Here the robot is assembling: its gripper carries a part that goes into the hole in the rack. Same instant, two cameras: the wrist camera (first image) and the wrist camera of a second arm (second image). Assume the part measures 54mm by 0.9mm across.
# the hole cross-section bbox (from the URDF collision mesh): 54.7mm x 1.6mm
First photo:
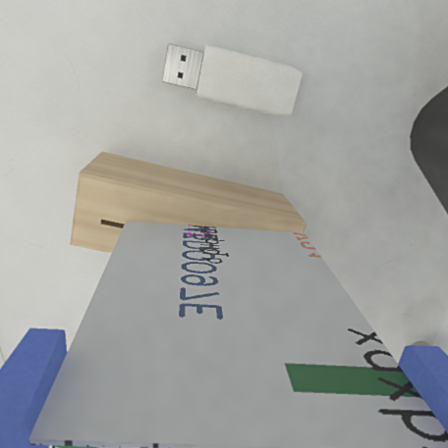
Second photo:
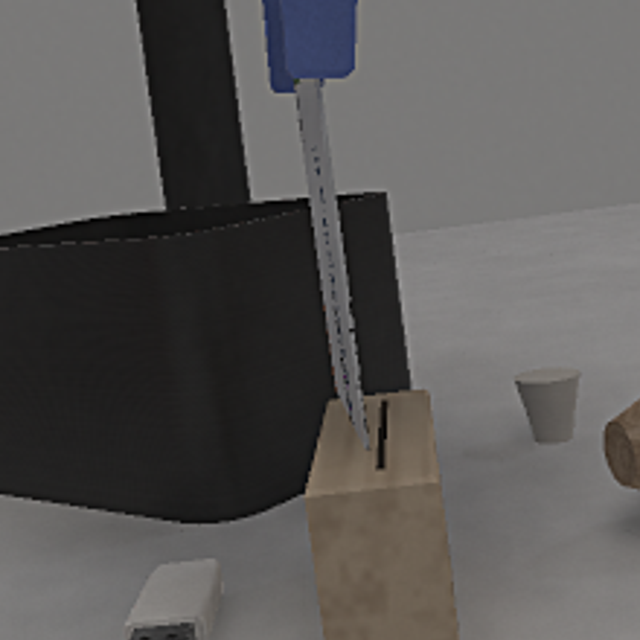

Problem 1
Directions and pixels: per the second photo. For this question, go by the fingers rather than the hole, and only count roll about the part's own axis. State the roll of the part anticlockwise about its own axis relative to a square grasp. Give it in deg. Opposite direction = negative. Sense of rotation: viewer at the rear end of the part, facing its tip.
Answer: 0.0
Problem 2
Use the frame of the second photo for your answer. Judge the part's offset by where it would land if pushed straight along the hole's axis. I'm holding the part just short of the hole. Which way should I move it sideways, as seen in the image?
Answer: Right.
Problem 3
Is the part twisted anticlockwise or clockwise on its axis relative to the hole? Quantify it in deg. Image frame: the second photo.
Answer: 8.7 degrees anticlockwise
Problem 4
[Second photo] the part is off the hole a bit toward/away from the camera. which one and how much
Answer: away, 7.3 mm
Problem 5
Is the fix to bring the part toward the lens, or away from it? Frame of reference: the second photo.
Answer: Toward the lens, 7.3 mm.
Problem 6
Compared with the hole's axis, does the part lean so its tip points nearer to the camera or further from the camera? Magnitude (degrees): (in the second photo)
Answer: 0.5 degrees further
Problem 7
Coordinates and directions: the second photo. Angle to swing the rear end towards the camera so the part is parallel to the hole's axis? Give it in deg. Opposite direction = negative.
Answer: -0.5
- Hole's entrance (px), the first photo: (189, 240)
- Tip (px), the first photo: (216, 228)
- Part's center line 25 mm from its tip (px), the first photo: (221, 260)
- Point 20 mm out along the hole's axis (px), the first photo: (190, 266)
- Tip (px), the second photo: (351, 417)
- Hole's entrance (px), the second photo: (382, 430)
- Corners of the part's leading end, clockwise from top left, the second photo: (336, 391), (340, 391), (369, 448), (364, 449)
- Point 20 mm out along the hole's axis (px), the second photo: (369, 331)
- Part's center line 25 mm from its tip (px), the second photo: (334, 296)
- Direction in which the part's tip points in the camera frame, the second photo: [0.14, 0.98, 0.14]
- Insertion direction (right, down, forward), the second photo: [0.13, 0.98, 0.13]
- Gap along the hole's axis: 1.8 mm
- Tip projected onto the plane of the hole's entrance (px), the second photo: (352, 426)
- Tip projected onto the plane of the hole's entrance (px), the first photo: (216, 226)
